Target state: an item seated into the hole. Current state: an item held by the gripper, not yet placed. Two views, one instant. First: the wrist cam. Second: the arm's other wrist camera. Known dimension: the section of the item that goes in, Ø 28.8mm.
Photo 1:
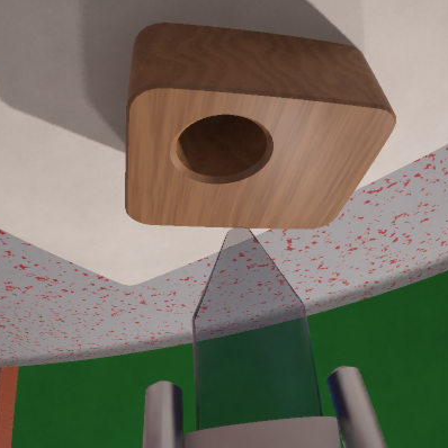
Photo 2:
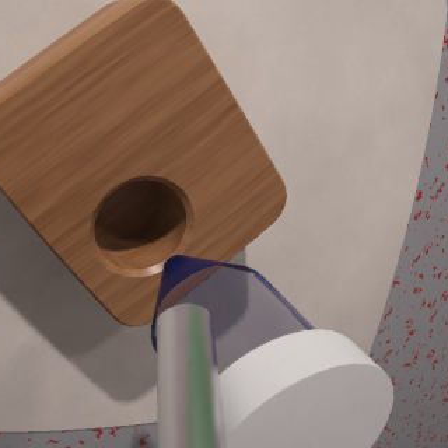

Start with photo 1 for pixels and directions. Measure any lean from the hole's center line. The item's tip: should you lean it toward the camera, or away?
toward
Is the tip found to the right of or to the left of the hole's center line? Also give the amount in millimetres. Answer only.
Right, 2 mm
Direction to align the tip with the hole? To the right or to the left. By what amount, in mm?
Left, 2 mm
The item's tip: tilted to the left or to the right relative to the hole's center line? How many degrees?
Left, 0.5°
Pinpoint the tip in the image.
[238, 234]
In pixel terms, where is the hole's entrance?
[222, 152]
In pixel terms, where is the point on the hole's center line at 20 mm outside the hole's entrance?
[227, 201]
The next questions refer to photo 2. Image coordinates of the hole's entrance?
[143, 228]
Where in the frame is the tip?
[176, 266]
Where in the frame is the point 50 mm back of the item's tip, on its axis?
[265, 390]
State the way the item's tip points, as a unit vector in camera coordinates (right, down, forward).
[-0.30, -0.19, 0.93]
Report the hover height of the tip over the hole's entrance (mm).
31 mm
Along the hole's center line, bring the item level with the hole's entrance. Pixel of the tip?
[139, 223]
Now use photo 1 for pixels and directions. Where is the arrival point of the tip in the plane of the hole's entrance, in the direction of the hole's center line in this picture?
[229, 152]
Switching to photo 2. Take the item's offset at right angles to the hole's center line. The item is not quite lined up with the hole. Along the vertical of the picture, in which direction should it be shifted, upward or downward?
Downward
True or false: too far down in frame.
False
